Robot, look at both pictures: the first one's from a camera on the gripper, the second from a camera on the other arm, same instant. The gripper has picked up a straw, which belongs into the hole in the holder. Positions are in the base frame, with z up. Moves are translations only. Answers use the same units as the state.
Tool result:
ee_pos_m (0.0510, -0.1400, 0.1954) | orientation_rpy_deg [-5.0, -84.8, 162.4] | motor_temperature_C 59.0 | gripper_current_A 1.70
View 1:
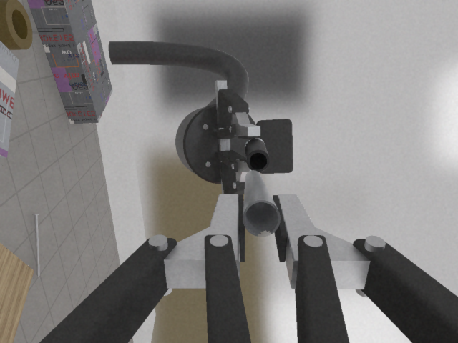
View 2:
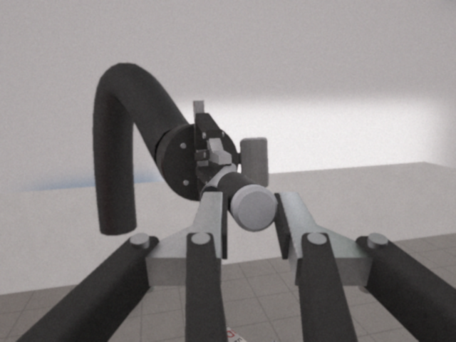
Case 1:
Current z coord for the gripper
0.1954

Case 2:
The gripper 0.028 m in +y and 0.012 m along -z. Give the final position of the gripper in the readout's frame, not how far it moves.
(0.0510, -0.1120, 0.1834)
